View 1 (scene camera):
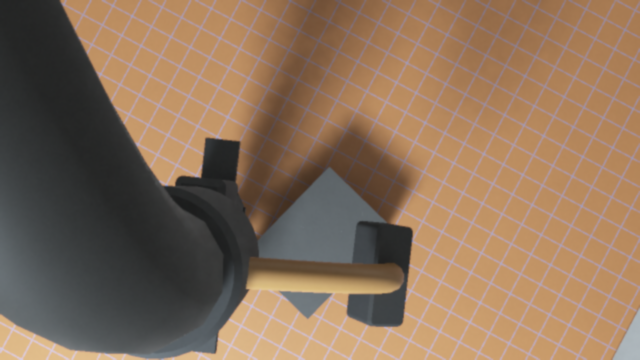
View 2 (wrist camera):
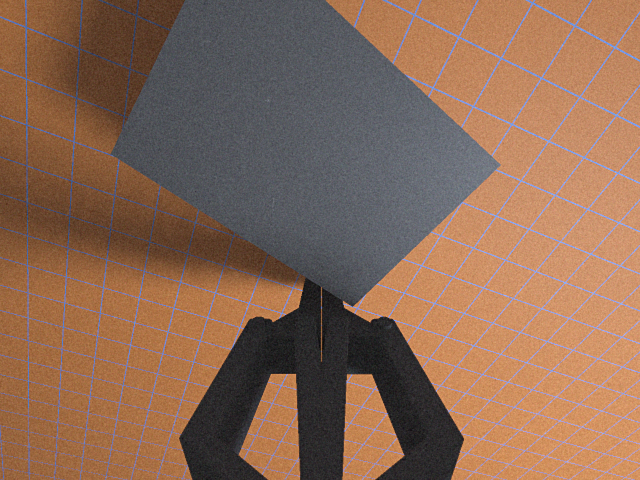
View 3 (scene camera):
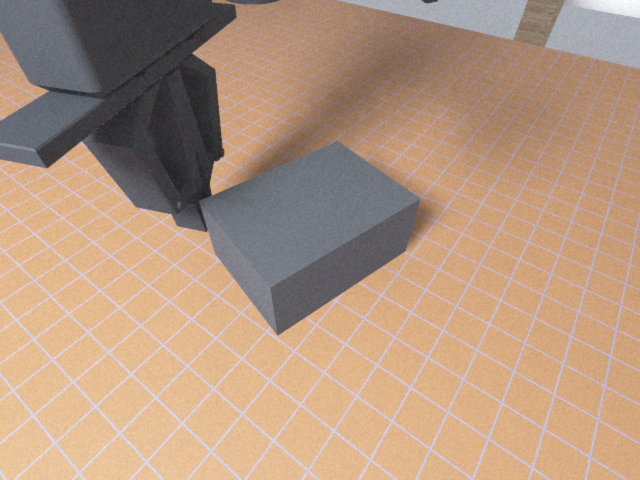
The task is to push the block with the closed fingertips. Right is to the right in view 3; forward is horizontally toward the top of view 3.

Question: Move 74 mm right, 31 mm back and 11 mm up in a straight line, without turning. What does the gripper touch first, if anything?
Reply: The block
